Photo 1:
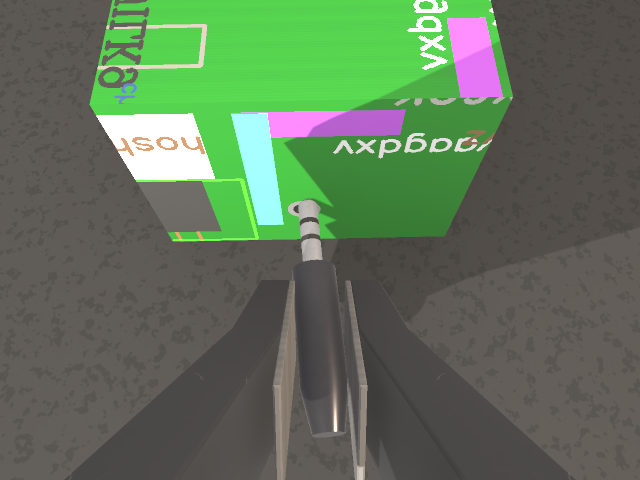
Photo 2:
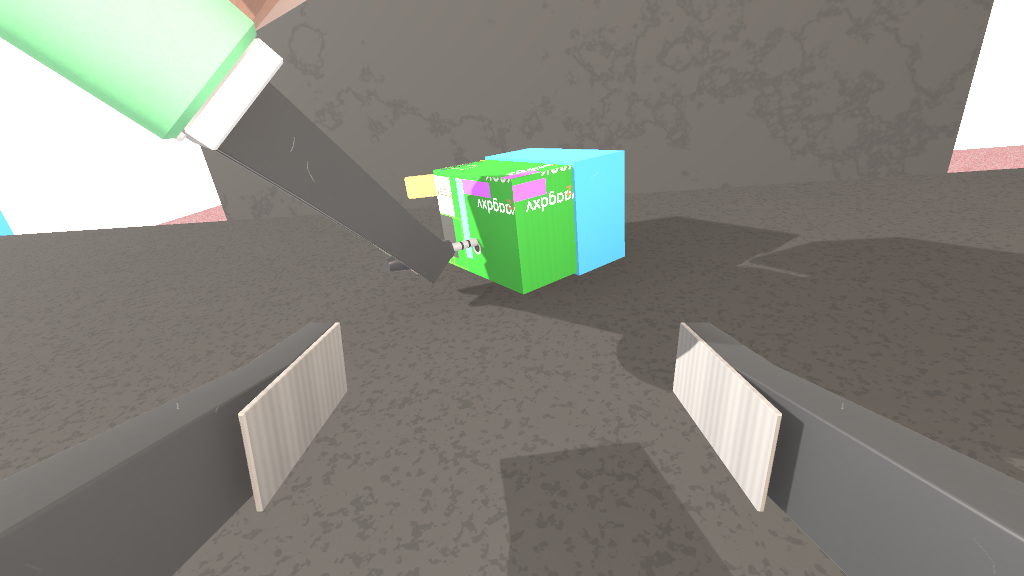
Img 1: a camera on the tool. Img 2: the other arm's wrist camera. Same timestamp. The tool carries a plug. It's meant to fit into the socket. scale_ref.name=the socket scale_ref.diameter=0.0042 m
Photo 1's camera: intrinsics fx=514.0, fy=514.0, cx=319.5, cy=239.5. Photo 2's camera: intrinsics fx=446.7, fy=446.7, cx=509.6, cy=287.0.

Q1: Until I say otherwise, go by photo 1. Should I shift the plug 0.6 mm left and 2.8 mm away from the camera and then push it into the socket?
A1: No. Swing the plug's tail end 4° left and 4° away from the camera, pivoting on its tip. Then make that move, and guide it straight in.
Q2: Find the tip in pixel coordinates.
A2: (307, 202)
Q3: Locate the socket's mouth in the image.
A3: (304, 209)
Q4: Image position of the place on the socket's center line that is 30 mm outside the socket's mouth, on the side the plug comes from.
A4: (305, 365)
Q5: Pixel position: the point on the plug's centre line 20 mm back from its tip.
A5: (316, 301)
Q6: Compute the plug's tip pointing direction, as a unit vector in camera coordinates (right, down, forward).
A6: [-0.09, -0.87, 0.48]
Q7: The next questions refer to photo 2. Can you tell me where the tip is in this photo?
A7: (476, 241)
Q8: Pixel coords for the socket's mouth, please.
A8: (476, 247)
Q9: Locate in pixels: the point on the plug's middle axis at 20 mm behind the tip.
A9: (436, 252)
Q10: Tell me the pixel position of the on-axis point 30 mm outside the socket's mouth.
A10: (413, 267)
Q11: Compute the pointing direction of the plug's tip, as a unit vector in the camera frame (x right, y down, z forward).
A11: [0.76, -0.27, 0.60]
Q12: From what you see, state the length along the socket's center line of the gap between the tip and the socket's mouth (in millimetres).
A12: 0.3
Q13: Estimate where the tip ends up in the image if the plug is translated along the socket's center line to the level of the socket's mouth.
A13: (476, 241)
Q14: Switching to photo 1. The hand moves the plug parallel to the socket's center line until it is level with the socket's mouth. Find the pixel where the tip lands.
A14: (307, 201)
